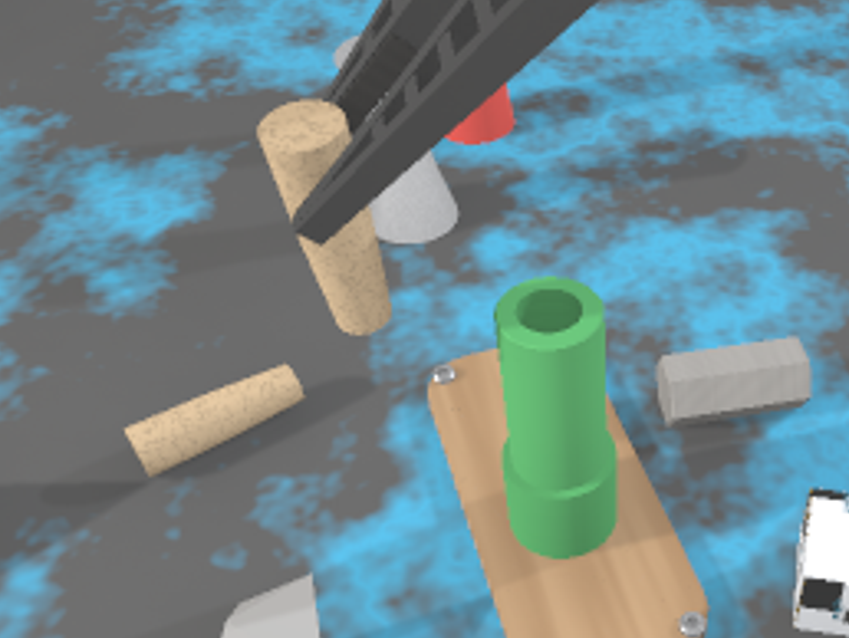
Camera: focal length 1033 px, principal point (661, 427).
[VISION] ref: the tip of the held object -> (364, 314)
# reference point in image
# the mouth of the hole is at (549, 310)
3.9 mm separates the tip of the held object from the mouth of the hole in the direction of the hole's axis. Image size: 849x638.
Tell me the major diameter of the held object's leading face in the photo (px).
57 px

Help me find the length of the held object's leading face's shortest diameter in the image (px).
38 px

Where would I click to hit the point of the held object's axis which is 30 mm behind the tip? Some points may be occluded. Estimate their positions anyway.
(316, 170)

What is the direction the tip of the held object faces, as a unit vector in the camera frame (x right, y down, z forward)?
[0.01, 0.62, 0.78]

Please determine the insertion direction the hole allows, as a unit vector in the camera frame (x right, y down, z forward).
[-0.03, 0.68, 0.74]

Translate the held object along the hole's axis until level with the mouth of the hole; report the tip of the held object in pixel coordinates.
(368, 331)

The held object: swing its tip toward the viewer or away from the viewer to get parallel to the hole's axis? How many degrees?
toward, 3 deg

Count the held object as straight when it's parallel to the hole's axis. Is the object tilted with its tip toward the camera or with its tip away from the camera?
It's tilted 3° with its tip away from the camera.

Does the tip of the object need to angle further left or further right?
Further left

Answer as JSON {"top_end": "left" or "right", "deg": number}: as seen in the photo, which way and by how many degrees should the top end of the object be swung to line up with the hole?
{"top_end": "right", "deg": 3}
